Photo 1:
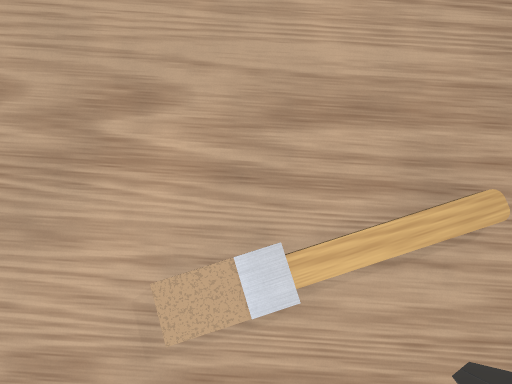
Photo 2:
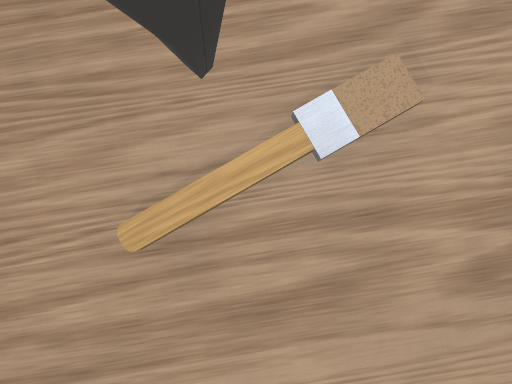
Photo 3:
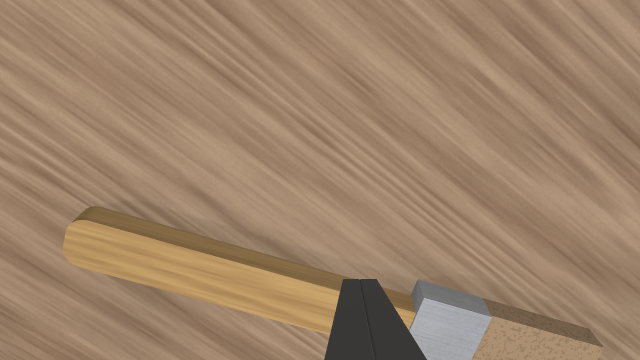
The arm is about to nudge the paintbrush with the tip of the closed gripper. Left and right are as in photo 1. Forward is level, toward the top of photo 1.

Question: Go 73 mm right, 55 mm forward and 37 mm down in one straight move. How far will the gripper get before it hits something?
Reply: All the way
